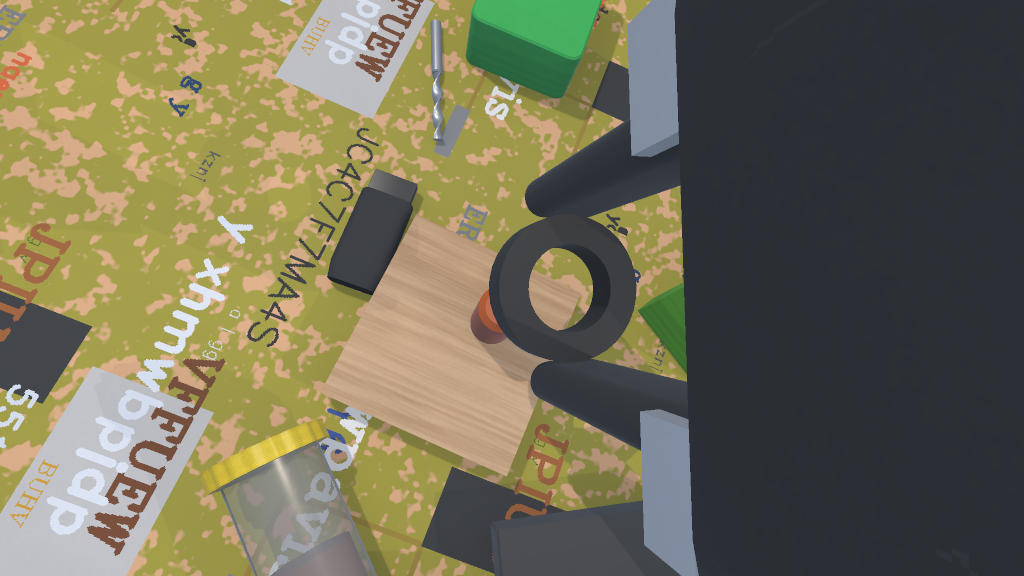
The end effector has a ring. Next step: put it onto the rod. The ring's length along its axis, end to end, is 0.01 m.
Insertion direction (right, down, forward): [-0.18, 0.25, 0.95]
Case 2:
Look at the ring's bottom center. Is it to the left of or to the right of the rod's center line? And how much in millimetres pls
11.4 mm right
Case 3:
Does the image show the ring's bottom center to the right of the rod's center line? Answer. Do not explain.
Yes
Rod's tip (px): [503, 307]
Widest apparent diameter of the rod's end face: 36 px
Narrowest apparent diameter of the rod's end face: 34 px
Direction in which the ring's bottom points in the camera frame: [-0.29, 0.02, 0.96]
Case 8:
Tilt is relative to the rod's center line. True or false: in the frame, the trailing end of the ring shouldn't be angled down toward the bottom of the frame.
True
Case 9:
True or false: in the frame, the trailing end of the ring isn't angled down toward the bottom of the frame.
False
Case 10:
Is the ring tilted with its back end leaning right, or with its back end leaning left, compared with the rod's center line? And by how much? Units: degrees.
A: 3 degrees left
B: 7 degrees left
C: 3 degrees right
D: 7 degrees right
D
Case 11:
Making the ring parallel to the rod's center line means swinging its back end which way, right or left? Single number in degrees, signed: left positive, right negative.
7
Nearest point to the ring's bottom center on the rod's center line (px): [513, 295]
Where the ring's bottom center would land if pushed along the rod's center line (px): [541, 301]
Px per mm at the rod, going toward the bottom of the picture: 3.4
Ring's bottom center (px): [555, 289]
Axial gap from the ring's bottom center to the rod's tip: 15.3 mm
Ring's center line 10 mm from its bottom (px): [570, 288]
